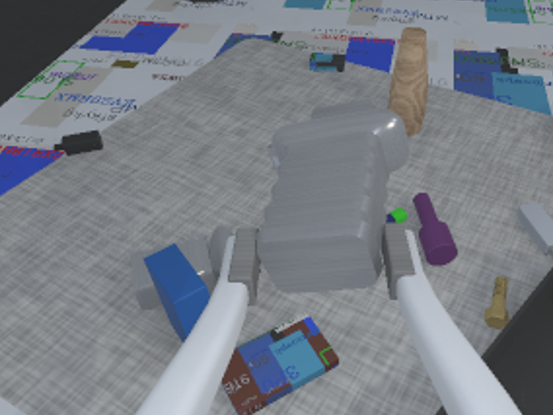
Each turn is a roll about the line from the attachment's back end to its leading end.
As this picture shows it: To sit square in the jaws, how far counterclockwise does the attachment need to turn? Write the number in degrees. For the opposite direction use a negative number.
-15
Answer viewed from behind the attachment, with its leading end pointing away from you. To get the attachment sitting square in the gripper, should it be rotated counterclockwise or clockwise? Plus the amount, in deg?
Clockwise, 15 deg
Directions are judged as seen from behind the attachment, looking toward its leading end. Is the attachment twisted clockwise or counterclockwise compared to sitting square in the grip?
Counterclockwise
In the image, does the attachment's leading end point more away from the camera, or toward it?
Away
